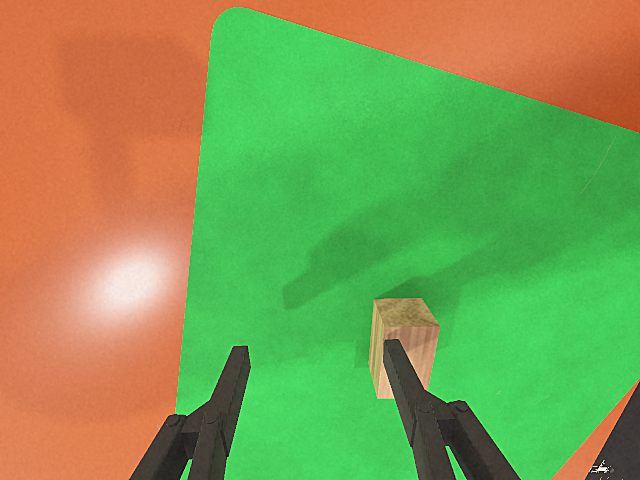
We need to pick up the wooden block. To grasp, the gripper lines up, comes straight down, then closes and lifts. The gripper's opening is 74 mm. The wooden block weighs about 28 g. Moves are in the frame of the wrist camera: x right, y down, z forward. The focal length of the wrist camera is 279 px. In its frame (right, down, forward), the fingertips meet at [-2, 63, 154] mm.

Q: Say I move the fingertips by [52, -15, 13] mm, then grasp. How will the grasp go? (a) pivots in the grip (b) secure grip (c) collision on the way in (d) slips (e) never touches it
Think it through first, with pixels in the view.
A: Open fingertips: [342, 323] and [465, 318]
Their height above the table: 15 mm
Way in: clear.
The fingers overlap it by 13 mm from their tips.
Width at the pads: 30 mm
Once gripped, the pads press on it head-on.
Weight: about 28 g
Center of mass: [399, 347], 22 mm horizontally from the middle of where it's gripped
The pads can hold that.
Answer: b
